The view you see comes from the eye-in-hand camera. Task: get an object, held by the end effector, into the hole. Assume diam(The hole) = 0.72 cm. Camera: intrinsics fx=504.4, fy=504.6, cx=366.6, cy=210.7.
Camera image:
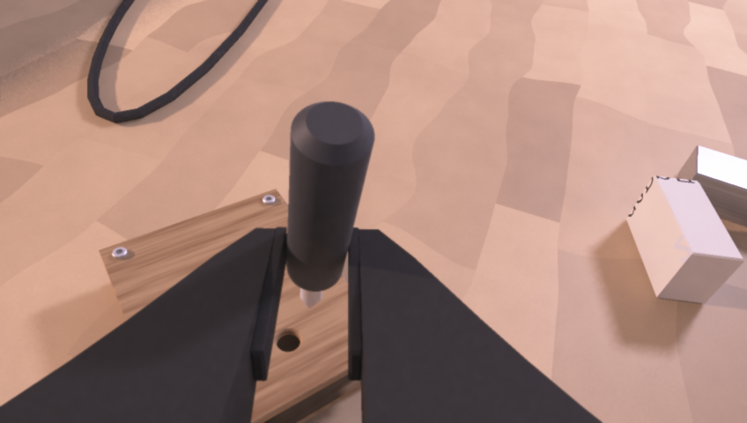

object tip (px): (309, 306)
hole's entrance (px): (288, 340)
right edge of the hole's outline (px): (300, 339)
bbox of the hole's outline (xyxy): [276, 329, 300, 351]
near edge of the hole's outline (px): (288, 351)
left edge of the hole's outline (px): (276, 340)
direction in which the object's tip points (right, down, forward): [-0.15, 0.54, 0.83]
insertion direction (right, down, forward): [-0.08, 0.71, 0.70]
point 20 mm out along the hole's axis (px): (286, 300)
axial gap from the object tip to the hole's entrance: 27.1 mm
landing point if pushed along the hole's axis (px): (309, 362)
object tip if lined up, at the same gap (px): (285, 283)

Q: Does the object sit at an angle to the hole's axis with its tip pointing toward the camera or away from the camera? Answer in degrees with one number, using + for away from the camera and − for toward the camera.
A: 13

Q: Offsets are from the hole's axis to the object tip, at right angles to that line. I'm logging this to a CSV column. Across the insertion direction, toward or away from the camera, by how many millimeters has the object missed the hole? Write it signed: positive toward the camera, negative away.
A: 7.5

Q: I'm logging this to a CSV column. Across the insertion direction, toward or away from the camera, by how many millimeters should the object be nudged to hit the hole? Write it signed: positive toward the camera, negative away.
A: -7.5

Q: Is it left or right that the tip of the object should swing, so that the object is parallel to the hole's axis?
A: right
